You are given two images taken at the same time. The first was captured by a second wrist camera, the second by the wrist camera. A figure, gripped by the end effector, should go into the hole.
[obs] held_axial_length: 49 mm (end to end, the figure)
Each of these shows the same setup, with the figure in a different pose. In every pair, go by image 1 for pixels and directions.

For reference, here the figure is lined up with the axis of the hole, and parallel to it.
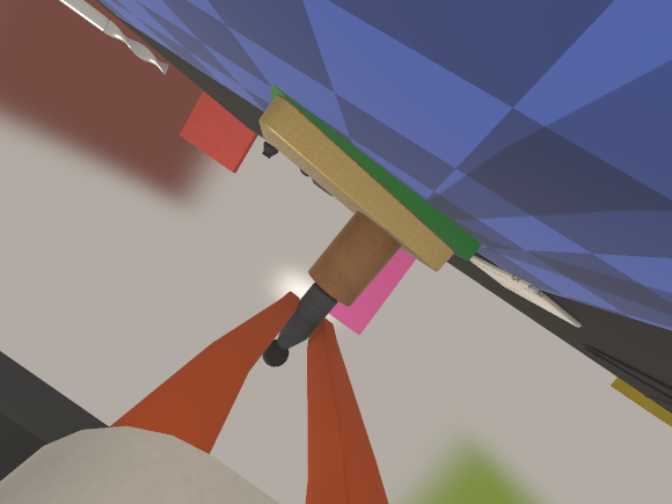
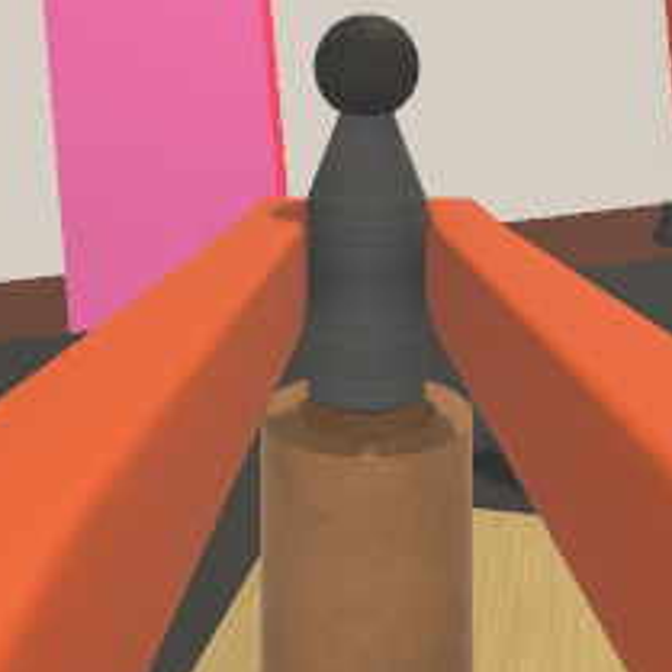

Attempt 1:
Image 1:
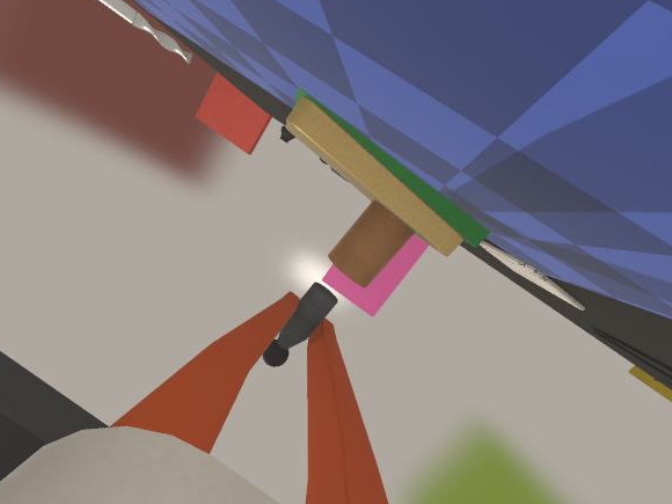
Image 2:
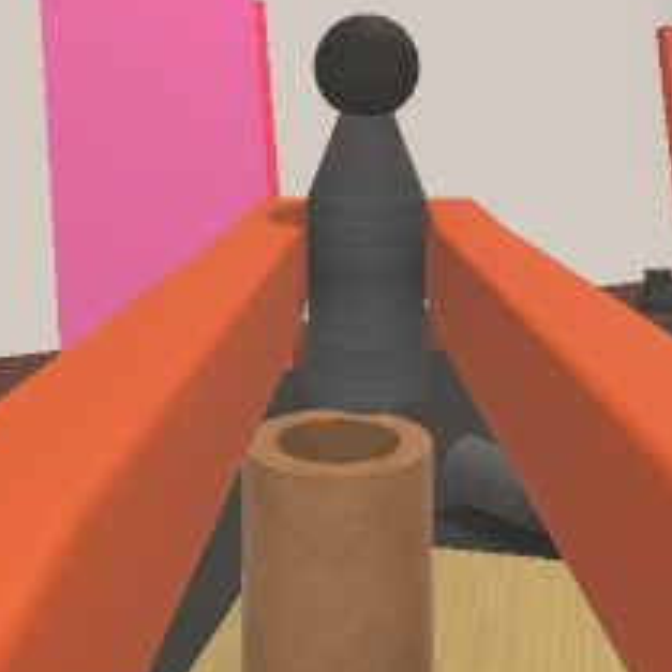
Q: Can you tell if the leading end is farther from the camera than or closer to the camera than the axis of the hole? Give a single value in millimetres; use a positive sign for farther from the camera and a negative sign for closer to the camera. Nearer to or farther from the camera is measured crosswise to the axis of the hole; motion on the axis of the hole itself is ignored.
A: -17.1
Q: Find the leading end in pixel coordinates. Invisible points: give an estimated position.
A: (326, 291)
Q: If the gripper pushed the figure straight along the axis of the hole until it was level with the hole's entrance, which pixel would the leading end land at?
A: (341, 273)
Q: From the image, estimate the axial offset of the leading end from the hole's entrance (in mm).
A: 11.9 mm

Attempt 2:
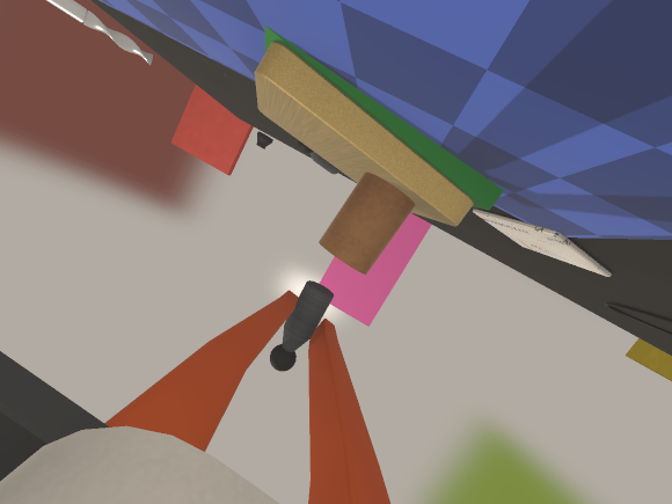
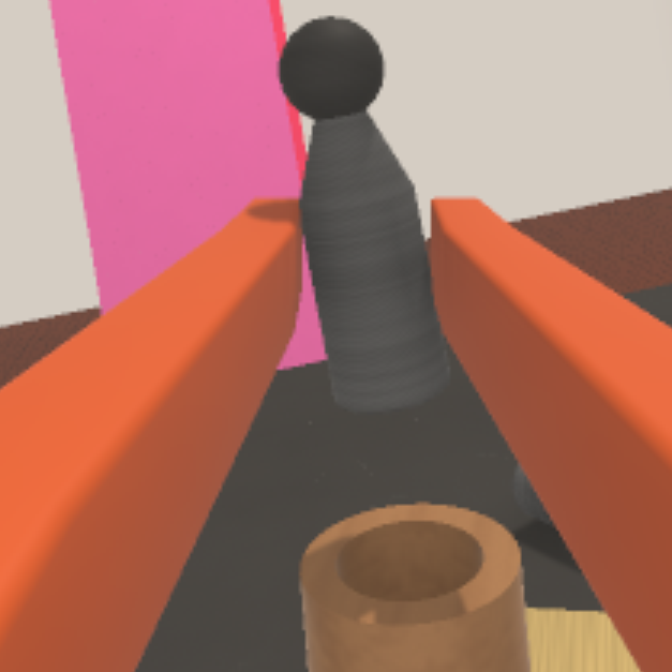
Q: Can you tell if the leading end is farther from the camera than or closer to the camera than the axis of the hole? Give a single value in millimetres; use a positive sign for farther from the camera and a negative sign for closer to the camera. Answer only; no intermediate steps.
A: 5.0
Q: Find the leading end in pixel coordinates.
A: (320, 288)
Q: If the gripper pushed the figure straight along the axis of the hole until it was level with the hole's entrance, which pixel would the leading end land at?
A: (342, 256)
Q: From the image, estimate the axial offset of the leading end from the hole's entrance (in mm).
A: 19.2 mm

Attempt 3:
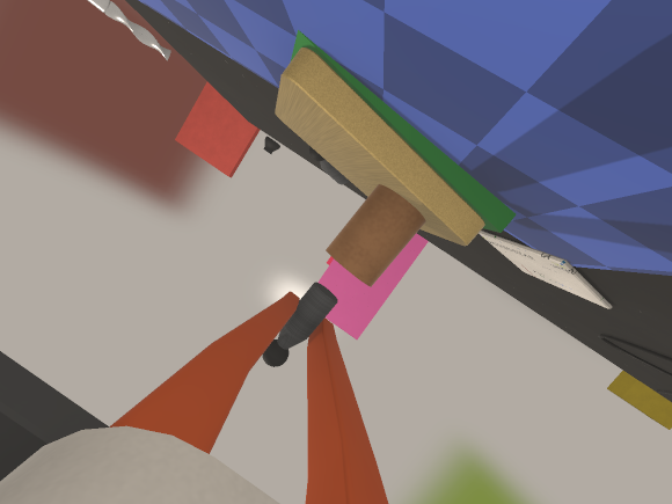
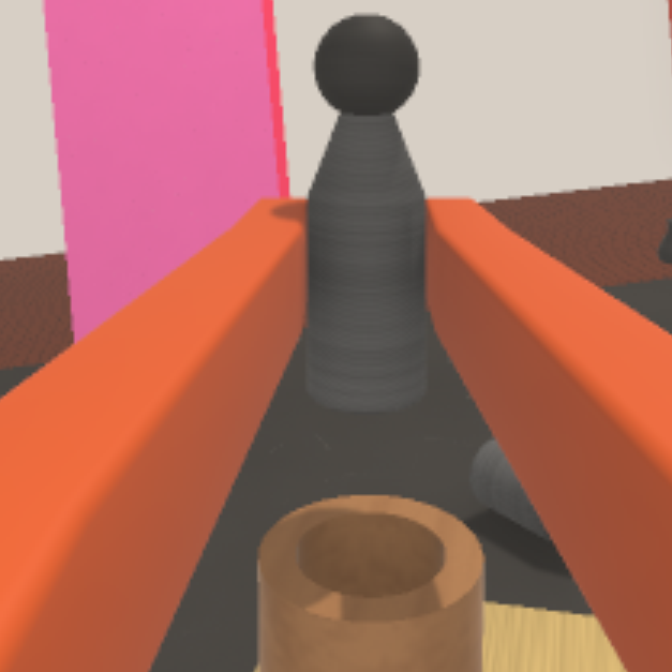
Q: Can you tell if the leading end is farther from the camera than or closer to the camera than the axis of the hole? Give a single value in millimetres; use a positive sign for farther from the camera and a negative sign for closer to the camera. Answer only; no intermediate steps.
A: 7.8
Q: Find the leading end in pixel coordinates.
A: (326, 291)
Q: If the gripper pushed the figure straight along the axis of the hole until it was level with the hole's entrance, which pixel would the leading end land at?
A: (347, 266)
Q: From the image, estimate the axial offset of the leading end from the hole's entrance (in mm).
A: 16.6 mm

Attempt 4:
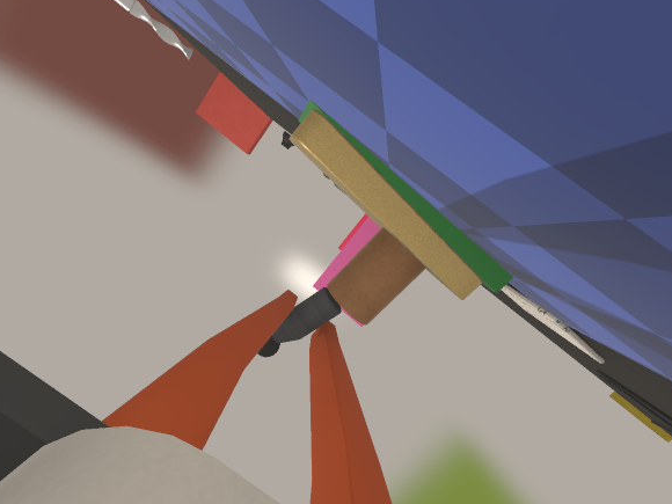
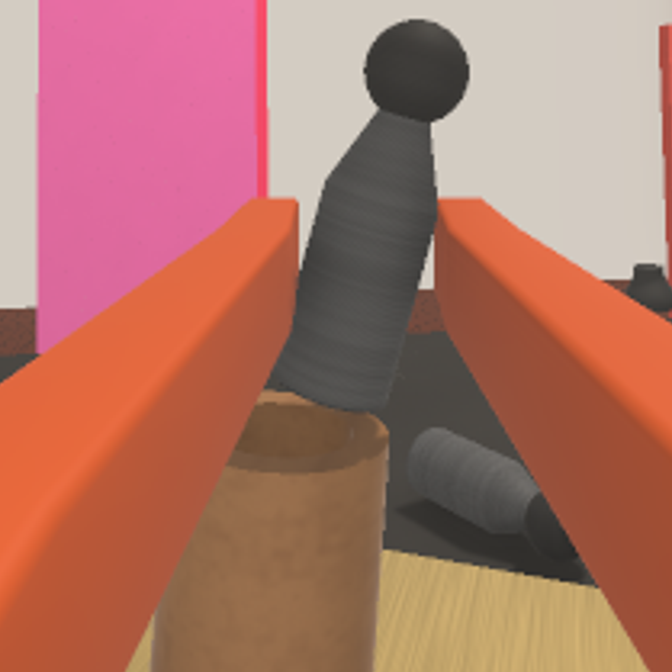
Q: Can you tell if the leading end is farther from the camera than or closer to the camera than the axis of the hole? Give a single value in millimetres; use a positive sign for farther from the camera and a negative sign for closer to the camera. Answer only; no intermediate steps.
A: 2.4
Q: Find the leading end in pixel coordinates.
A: (333, 299)
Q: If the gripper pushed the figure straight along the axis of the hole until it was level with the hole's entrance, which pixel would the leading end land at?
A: (338, 293)
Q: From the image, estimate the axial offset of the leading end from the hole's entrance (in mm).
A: 4.1 mm

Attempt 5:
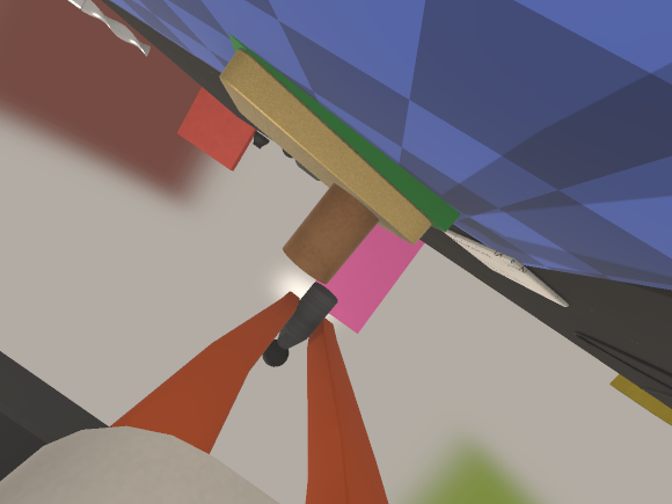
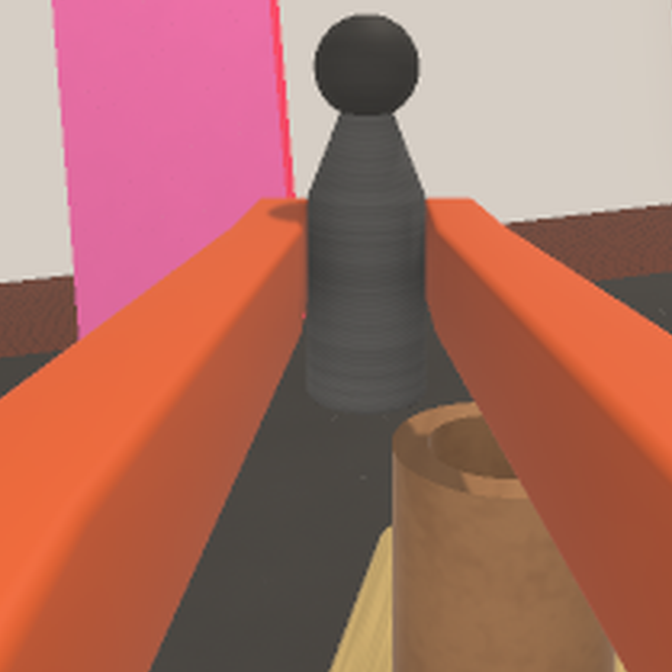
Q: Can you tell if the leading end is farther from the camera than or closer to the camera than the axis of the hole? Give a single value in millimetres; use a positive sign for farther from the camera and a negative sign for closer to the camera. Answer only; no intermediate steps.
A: 6.9
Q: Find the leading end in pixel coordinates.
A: (326, 291)
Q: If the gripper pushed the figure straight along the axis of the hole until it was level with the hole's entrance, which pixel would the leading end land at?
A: (332, 284)
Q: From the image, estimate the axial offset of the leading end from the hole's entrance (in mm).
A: 4.6 mm
